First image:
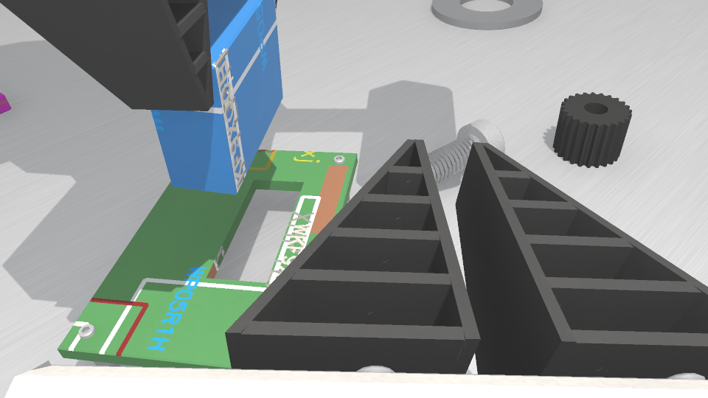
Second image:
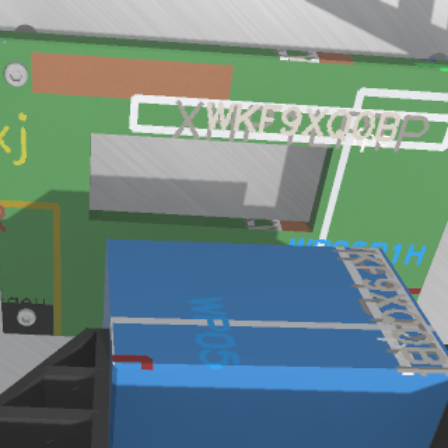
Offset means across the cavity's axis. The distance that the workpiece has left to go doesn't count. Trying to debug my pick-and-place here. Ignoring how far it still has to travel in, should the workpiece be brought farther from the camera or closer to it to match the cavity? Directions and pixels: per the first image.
Farther
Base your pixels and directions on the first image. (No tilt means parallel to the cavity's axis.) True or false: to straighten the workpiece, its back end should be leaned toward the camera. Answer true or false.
false
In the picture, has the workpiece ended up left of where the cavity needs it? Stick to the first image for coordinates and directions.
Yes
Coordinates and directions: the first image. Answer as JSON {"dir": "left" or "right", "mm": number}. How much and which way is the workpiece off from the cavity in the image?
{"dir": "left", "mm": 1.3}
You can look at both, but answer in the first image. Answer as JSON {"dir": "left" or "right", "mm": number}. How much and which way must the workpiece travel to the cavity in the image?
{"dir": "right", "mm": 1.3}
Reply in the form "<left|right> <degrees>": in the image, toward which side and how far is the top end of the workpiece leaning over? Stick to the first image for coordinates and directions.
right 4
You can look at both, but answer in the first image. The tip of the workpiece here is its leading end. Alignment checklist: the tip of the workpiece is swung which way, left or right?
left
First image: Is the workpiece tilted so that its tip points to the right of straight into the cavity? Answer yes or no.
no
